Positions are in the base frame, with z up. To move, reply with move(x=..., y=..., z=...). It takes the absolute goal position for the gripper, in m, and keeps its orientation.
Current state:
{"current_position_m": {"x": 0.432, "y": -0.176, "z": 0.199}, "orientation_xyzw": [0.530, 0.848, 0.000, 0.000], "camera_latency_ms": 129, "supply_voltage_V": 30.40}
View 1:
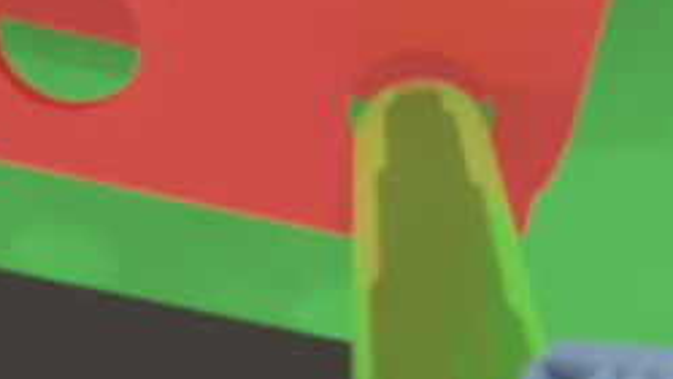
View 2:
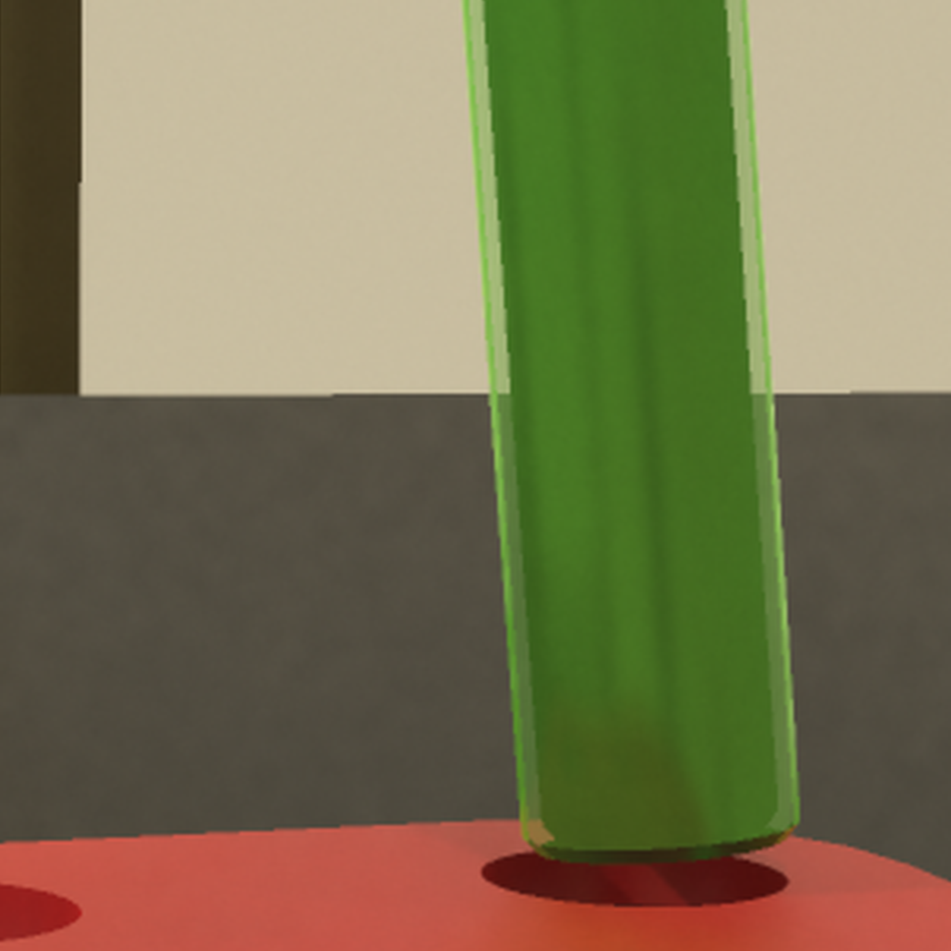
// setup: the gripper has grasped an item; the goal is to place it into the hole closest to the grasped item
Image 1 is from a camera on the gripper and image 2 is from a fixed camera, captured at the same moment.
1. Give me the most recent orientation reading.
[0.530, 0.848, 0.000, 0.000]

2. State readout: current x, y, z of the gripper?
{"x": 0.432, "y": -0.176, "z": 0.199}
